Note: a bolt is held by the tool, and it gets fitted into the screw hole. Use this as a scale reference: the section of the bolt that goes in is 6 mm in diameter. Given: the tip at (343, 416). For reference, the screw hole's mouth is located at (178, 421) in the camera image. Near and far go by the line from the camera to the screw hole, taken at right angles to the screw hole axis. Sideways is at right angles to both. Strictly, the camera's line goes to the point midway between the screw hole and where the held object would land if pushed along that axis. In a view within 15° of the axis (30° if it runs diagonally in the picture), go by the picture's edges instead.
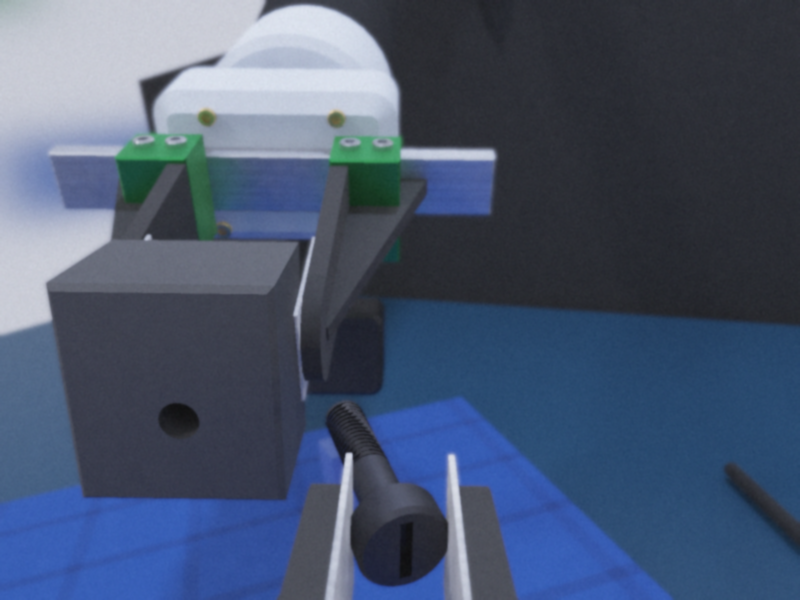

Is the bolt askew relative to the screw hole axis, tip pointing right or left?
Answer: Left

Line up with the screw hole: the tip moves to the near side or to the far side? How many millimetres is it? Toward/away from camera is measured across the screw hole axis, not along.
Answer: Far side, 11.1 mm

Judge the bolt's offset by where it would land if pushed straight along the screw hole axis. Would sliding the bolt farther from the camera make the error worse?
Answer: No

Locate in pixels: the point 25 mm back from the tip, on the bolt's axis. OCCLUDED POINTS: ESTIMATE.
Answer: (394, 524)

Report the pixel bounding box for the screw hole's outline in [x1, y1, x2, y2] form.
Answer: [158, 402, 199, 438]

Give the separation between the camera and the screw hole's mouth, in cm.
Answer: 11.2 cm

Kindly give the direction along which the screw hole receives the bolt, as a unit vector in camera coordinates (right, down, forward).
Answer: [0.01, -0.34, 0.94]

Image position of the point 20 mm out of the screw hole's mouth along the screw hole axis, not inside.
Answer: (129, 501)

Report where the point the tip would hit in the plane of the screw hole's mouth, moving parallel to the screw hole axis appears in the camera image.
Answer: (344, 413)

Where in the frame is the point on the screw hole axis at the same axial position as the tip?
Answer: (176, 424)
